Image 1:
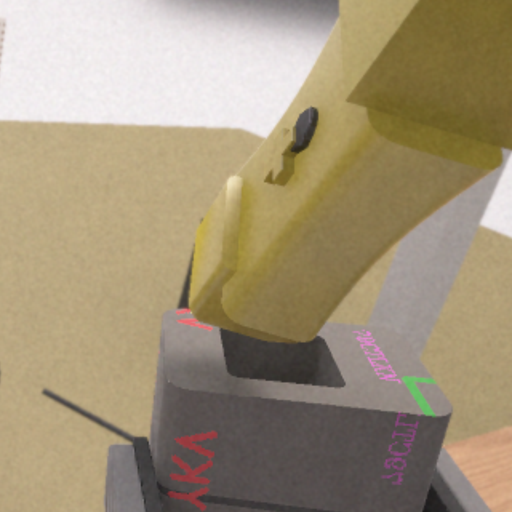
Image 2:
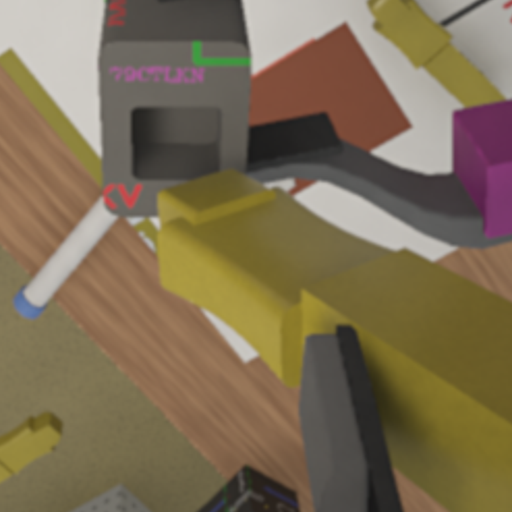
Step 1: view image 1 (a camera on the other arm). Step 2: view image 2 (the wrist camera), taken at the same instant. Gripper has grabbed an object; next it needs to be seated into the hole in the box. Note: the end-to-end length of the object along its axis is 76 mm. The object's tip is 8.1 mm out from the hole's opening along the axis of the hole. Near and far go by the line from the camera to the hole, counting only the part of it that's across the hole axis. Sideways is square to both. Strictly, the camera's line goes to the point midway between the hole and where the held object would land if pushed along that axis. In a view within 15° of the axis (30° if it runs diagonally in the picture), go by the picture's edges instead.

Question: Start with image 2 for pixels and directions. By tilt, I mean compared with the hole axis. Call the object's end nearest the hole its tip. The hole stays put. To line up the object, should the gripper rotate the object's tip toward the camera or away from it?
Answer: Rotate the tip 15° toward the camera.
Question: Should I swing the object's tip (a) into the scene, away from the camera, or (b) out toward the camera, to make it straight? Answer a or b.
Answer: b
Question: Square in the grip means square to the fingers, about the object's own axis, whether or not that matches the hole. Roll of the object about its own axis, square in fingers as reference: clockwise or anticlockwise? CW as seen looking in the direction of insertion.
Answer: Anticlockwise
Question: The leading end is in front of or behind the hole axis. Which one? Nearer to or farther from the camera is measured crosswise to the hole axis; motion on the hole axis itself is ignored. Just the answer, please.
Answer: Behind
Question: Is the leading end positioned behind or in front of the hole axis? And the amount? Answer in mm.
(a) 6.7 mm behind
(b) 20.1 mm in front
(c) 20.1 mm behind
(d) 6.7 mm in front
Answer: a
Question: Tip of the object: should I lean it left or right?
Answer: Right.
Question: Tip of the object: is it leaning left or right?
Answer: Left.
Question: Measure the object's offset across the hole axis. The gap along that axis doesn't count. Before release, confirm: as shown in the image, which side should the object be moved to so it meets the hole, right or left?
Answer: Left
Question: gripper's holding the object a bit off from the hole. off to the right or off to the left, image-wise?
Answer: to the right
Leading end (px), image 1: [234, 297]
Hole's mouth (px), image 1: [278, 354]
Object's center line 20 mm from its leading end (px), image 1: [318, 193]
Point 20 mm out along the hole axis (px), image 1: [305, 204]
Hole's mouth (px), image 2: [176, 144]
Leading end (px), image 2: [187, 212]
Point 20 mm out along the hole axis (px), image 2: [177, 231]
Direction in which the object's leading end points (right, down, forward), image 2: [-0.51, -0.22, 0.83]
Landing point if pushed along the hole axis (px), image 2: [186, 179]
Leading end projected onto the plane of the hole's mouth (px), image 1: [225, 355]
